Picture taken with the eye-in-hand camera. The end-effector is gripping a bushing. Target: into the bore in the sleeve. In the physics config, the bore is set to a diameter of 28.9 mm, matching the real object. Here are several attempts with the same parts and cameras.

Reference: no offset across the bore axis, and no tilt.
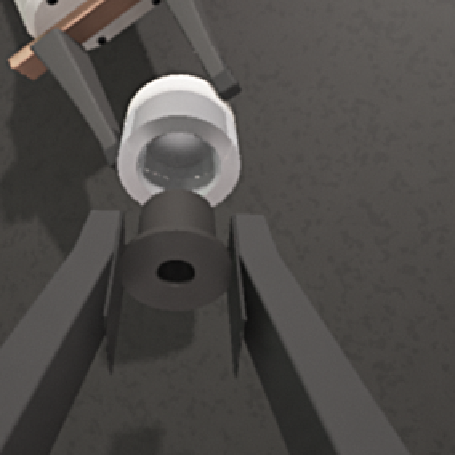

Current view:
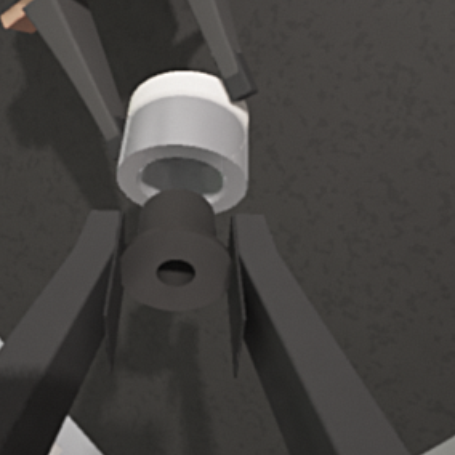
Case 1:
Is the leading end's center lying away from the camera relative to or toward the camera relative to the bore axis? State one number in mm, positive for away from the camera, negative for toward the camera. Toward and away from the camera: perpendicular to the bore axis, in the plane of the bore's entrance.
-2.8

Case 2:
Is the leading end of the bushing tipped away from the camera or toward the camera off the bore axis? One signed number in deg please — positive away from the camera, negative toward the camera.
20

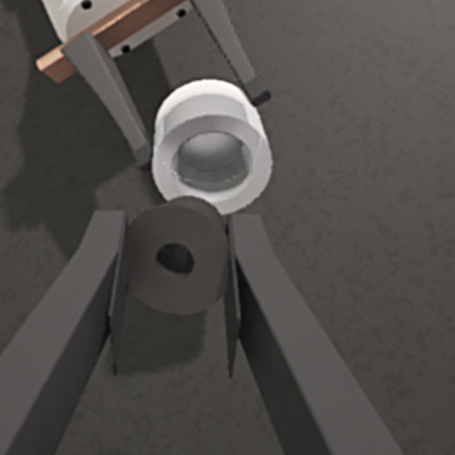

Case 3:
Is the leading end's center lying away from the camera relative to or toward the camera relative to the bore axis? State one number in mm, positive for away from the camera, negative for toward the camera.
2.8

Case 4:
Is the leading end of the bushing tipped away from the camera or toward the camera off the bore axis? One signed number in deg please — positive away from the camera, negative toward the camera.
19

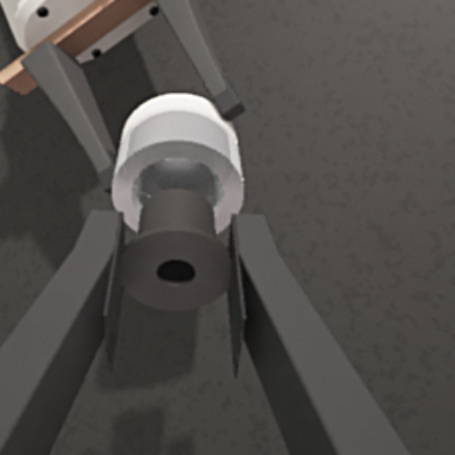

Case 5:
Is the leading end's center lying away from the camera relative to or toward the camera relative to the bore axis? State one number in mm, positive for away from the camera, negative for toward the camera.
0.0

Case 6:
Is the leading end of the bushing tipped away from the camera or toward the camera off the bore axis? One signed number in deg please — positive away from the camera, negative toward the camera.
0

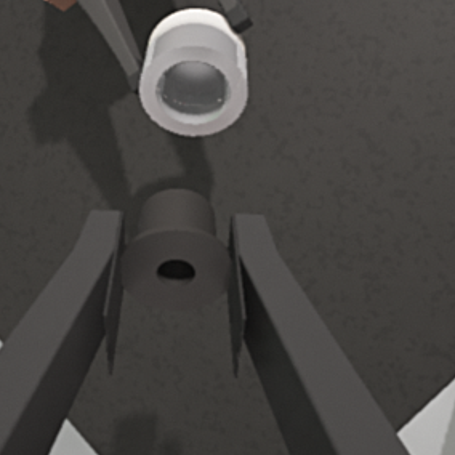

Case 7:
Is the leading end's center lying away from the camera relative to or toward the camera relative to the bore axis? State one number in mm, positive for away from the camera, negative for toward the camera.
3.4

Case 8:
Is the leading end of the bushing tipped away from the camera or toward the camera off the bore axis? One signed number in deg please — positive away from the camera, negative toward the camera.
7

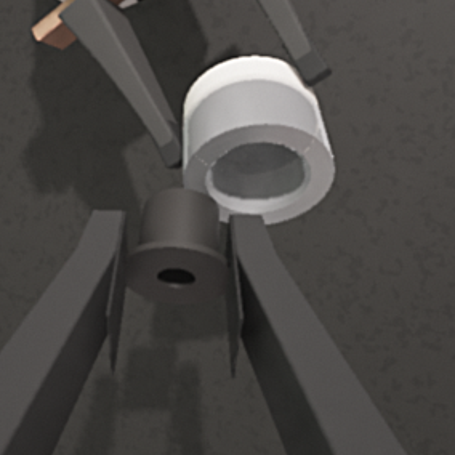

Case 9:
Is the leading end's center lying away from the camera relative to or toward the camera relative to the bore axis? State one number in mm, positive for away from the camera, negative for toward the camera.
12.2

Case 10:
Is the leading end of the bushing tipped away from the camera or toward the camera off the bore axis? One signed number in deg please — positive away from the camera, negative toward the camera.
-2
